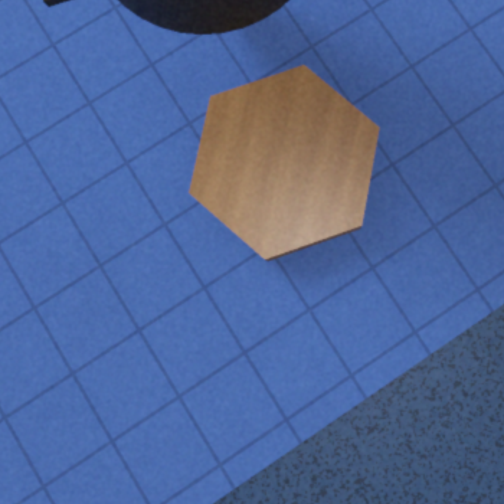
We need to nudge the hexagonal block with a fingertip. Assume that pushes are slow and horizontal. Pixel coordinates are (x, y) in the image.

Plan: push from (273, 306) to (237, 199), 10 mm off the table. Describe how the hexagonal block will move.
It slides, and turns clockwise by about 25° (seen from above).
